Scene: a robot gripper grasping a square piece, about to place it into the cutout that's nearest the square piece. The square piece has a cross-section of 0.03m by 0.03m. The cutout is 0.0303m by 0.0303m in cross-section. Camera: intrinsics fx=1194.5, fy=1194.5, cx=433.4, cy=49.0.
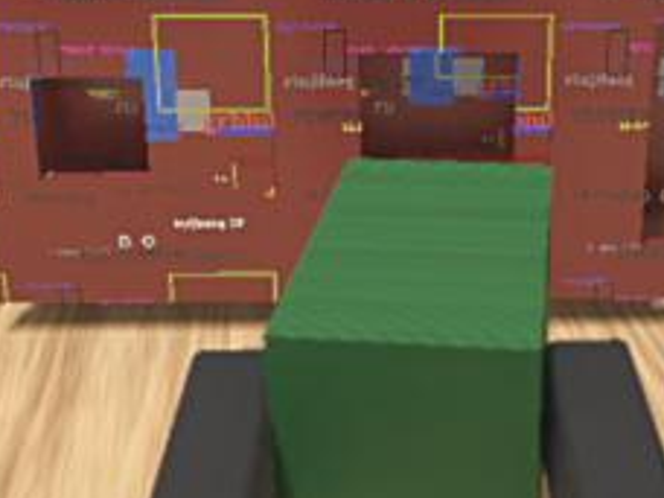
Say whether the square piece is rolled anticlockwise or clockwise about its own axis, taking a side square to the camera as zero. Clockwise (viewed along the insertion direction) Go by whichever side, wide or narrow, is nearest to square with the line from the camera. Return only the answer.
anticlockwise

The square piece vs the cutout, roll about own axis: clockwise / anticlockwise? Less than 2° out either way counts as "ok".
ok

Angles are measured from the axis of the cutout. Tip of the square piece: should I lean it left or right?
Left.

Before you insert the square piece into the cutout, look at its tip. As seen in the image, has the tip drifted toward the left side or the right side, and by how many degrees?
The right side, 8 degrees
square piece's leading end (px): (450, 254)
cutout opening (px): (438, 128)
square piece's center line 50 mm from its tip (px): (402, 462)
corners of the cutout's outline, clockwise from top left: (358, 53), (518, 52), (514, 199), (360, 200)
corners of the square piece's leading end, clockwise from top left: (348, 158), (552, 165), (548, 347), (355, 337)
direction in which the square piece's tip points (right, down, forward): [0.12, -0.30, 0.95]
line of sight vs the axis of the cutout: 21°
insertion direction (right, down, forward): [-0.03, -0.30, 0.95]
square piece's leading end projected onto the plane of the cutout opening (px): (438, 127)
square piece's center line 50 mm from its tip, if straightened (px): (469, 463)
